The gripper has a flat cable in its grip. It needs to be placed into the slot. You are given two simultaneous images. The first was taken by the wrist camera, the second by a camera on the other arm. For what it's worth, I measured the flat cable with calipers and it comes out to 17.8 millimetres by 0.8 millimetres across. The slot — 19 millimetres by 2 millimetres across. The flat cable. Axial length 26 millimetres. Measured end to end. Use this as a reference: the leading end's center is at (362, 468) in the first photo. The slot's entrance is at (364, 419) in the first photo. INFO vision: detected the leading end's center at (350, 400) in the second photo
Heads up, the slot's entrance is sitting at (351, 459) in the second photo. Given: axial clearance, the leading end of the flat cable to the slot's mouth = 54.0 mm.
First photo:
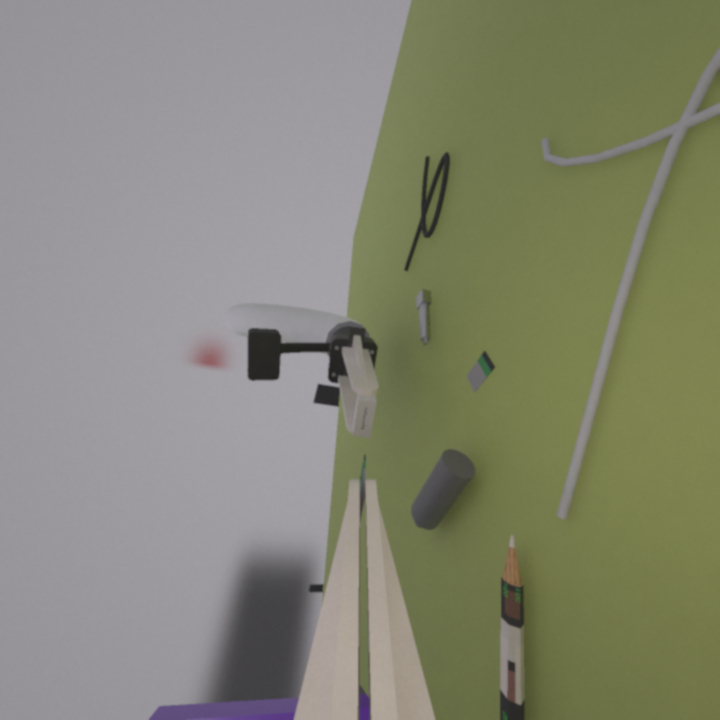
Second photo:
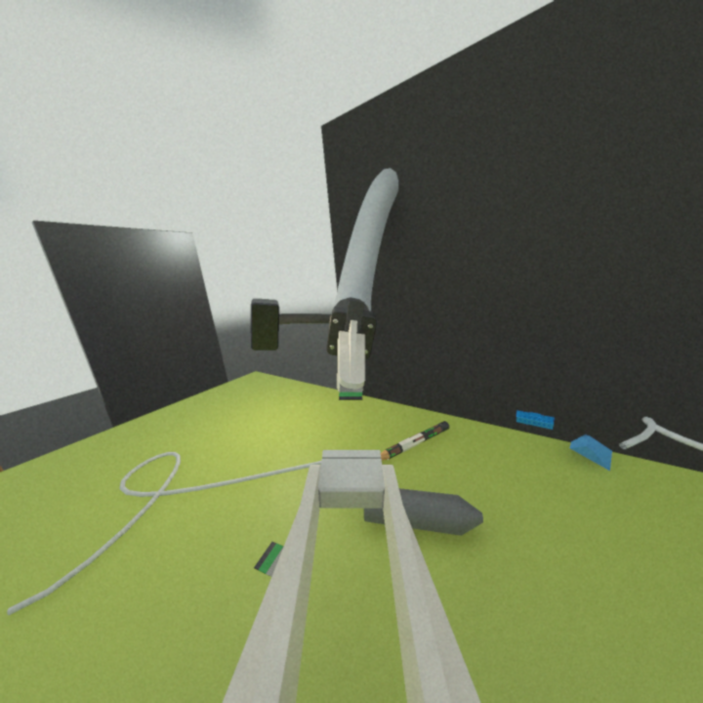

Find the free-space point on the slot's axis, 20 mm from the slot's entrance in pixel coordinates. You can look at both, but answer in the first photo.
(364, 434)
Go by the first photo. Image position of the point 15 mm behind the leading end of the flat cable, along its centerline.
(362, 489)
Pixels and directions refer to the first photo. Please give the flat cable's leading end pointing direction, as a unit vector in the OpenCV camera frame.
[0.00, -0.30, 0.96]
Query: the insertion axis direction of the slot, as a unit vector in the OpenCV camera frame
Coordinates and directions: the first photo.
[0.00, -0.30, 0.96]
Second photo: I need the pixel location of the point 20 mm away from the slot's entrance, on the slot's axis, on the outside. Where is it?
(351, 433)
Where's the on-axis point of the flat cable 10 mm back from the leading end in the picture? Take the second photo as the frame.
(350, 392)
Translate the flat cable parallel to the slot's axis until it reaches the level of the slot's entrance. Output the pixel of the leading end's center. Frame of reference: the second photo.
(350, 456)
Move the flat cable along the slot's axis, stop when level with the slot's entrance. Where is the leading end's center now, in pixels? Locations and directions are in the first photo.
(362, 418)
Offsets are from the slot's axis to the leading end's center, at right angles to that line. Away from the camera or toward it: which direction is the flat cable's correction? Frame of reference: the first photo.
Away from the camera.
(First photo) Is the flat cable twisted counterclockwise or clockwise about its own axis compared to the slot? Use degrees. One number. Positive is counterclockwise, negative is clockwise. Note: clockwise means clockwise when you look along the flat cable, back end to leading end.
0
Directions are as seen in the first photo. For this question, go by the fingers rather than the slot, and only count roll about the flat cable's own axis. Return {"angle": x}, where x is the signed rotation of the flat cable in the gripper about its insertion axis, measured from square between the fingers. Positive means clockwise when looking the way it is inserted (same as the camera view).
{"angle": 9}
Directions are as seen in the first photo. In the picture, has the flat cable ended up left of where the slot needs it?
Yes
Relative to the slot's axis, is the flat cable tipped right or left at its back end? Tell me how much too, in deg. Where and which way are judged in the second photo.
0 deg
